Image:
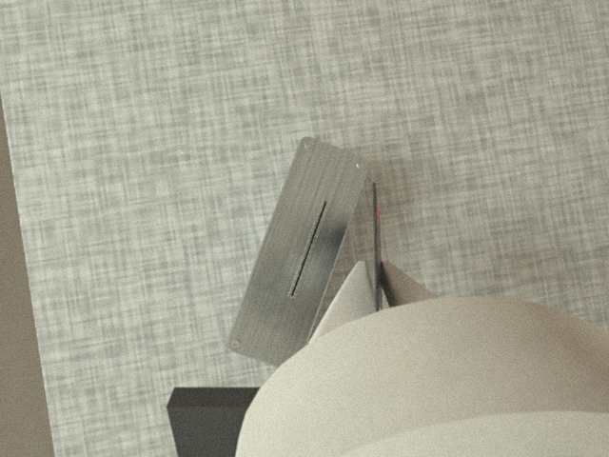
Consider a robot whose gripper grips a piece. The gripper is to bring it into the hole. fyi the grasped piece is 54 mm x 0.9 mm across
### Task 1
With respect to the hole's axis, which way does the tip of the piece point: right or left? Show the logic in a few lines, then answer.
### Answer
Tip at [380, 273]
50 mm back along its center line: [378, 271]
If it were straight, that would be at [416, 284]
The difference has a component of 35.3 px left
At about 2.47 px/mm, that's 35.3 / 2.47 = 14.3 mm
Its tail end leans asin(14.3 / 50) = 17° that way, so its tip points right
Final answer: Right
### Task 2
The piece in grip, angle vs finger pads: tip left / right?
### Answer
Right
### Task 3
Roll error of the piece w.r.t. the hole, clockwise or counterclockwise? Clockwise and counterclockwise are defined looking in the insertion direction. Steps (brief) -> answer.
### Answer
Across its tip, its midline runs from [379, 226] to [382, 322]
Matched to the hole, that would run from [396, 228] to [365, 318]
So it's rolled about 20° counterclockwise
Final answer: Counterclockwise
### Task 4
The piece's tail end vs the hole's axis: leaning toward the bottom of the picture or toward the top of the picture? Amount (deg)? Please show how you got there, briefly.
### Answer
Tip at [380, 273]
50 mm back along its center line: [378, 271]
If it were straight, that would be at [416, 284]
The difference has a component of 13.0 px toward the top of the picture
At about 2.52 px/mm, that's 13.0 / 2.52 = 5.2 mm
Its tail end leans asin(5.2 / 50) = 6° that way, so its tip points toward the bottom of the picture
Final answer: 6° up
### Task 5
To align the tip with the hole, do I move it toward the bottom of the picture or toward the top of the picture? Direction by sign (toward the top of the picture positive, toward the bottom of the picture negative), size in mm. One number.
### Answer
13.7
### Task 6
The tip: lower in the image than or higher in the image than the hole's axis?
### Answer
Lower
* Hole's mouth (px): [309, 247]
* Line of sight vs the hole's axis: 5°
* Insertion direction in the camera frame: [-0.06, 0.04, 1.00]
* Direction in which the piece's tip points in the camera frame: [0.23, 0.14, 0.96]
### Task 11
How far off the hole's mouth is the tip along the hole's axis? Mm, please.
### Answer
Can't tell exactly when looking along the axis: about 0 to 20 mm. A look from the side would settle it.
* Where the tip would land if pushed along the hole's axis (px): [378, 272]
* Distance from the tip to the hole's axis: 40.6 mm
